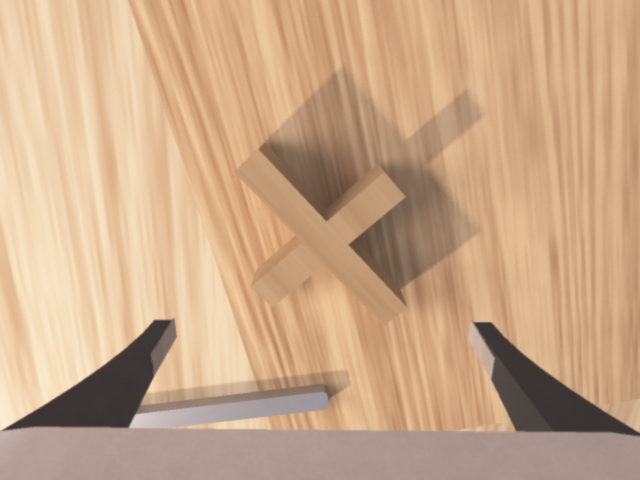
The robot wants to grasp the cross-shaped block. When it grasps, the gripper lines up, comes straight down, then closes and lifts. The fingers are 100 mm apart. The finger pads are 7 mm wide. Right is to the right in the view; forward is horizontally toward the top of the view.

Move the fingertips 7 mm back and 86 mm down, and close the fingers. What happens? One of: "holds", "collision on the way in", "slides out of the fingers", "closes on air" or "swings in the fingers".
holds

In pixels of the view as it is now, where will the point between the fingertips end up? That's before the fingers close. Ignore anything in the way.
(323, 254)

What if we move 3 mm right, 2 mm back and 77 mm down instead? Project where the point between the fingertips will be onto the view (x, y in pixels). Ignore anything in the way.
(329, 252)

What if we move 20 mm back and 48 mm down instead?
(322, 310)

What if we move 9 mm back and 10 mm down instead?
(322, 335)

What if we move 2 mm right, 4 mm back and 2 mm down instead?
(328, 335)

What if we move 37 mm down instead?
(322, 282)

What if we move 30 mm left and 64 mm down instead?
(259, 257)

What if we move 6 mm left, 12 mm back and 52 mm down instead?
(308, 292)

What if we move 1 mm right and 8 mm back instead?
(326, 349)
